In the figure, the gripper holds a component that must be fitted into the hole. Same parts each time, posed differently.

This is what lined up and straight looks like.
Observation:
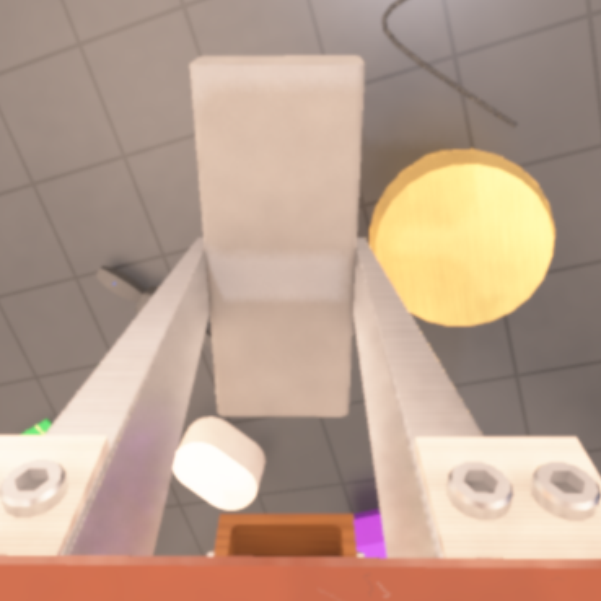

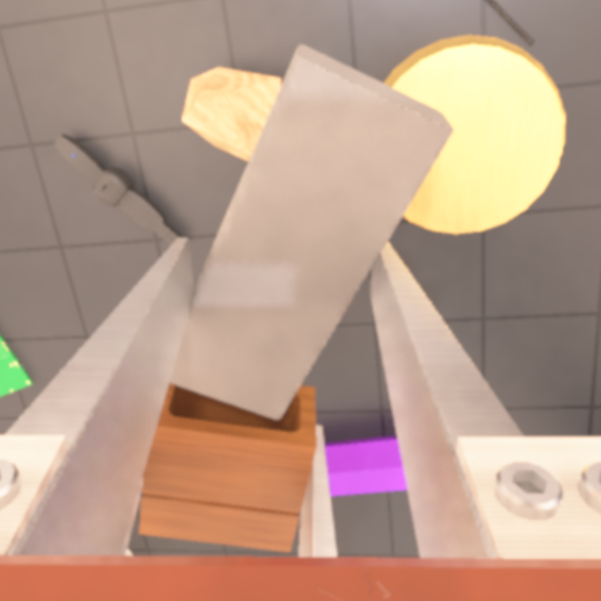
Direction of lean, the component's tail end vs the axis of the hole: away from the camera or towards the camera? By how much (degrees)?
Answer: towards, 3°

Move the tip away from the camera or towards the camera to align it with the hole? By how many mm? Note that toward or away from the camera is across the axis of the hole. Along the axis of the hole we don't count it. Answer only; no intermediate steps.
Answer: towards, 0.6 mm

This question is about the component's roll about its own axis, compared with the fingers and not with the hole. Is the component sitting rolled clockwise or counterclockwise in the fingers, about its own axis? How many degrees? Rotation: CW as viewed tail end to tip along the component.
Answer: clockwise, 1°

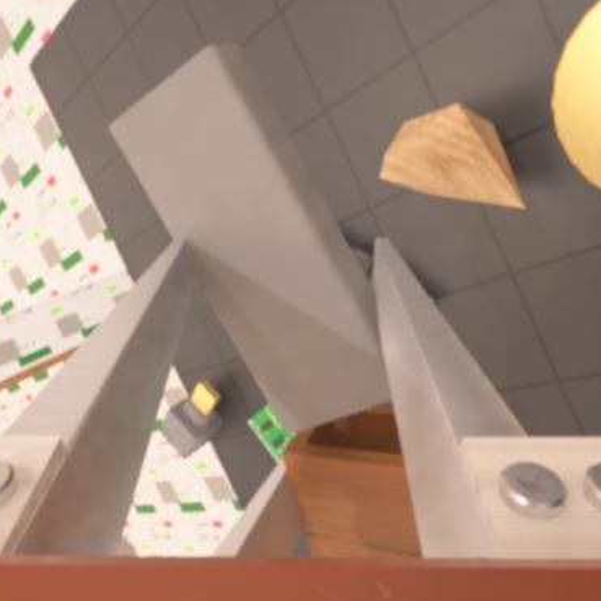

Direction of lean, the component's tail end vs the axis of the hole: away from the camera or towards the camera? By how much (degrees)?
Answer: away, 11°

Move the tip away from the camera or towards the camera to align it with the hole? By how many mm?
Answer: away, 2.2 mm

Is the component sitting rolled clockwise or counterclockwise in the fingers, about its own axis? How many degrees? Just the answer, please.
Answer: clockwise, 24°

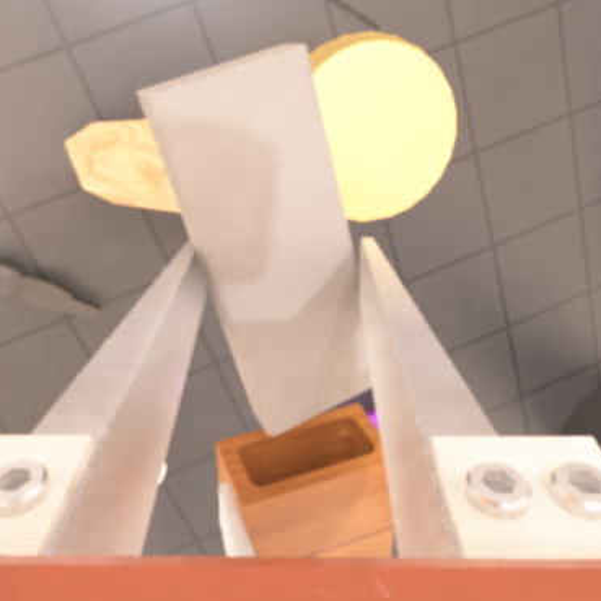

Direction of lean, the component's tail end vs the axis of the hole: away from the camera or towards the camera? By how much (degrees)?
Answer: towards, 1°

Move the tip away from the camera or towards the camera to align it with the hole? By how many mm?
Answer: towards, 4.7 mm

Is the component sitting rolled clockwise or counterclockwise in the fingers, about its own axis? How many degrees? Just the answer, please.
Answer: counterclockwise, 24°

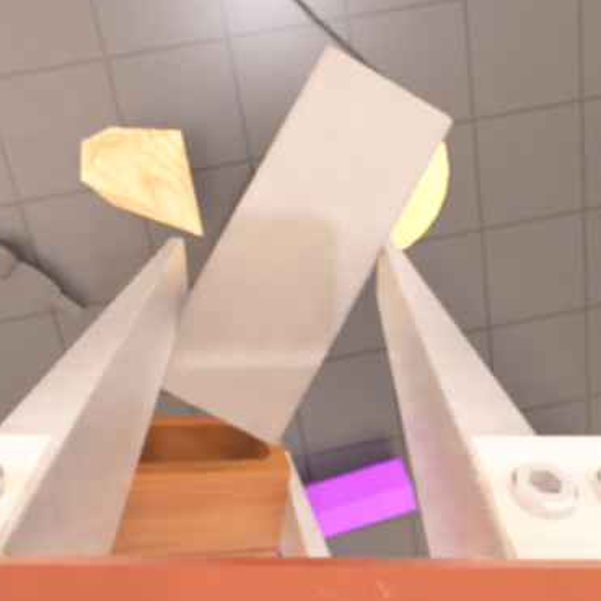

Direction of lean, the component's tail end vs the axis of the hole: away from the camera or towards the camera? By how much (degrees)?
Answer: away, 18°

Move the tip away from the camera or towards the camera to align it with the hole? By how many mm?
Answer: away, 10.4 mm

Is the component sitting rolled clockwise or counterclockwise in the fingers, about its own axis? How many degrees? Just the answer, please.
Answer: counterclockwise, 8°

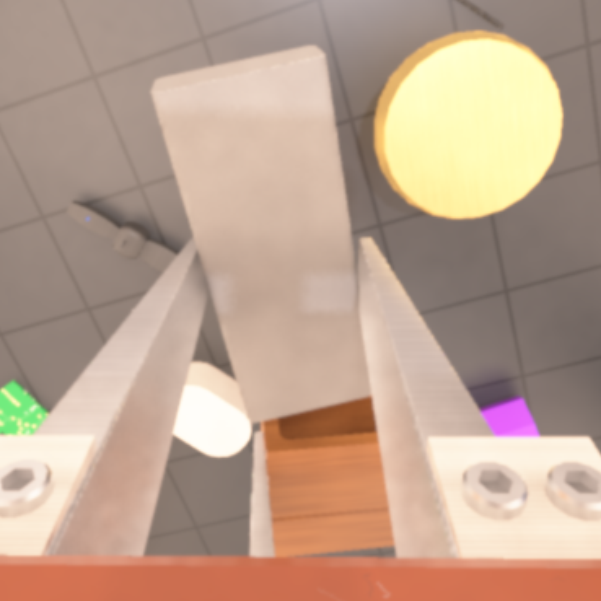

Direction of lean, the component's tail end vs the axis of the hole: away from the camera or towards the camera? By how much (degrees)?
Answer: towards, 4°

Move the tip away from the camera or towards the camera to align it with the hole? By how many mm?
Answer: away, 6.6 mm

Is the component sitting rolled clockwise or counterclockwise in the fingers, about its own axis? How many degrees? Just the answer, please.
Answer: counterclockwise, 8°

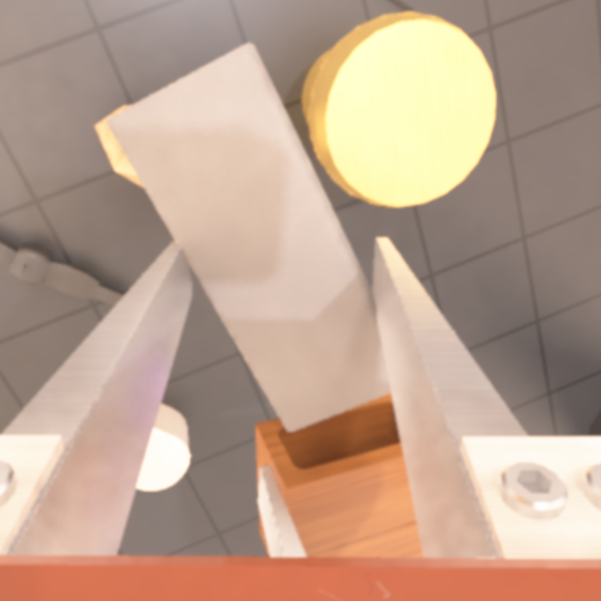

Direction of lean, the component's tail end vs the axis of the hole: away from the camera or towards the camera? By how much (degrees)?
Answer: away, 3°

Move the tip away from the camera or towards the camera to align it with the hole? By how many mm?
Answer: towards, 2.4 mm

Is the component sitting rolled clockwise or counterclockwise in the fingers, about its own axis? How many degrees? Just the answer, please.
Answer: clockwise, 1°

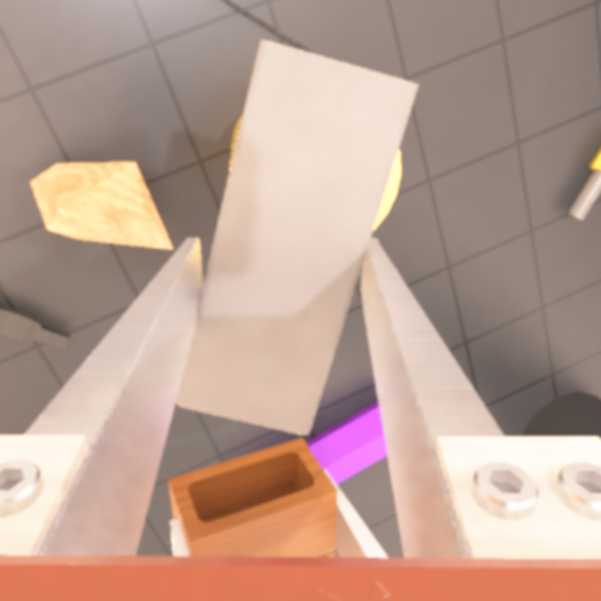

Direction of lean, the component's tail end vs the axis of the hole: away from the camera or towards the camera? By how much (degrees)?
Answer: away, 9°

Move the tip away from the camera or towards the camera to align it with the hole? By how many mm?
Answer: away, 7.2 mm

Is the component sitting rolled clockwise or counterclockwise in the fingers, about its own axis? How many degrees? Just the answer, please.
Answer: counterclockwise, 1°
